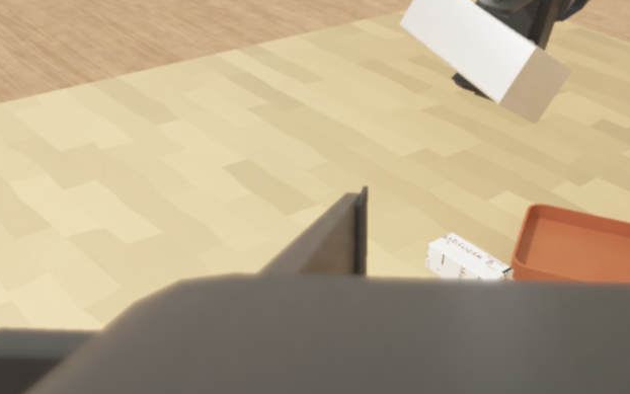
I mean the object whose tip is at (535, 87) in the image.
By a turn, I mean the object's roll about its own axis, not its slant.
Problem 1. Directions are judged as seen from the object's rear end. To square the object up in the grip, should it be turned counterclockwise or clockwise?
Clockwise
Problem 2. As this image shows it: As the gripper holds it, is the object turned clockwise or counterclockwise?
Clockwise
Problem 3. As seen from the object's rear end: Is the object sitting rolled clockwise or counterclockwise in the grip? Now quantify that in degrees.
22° counterclockwise
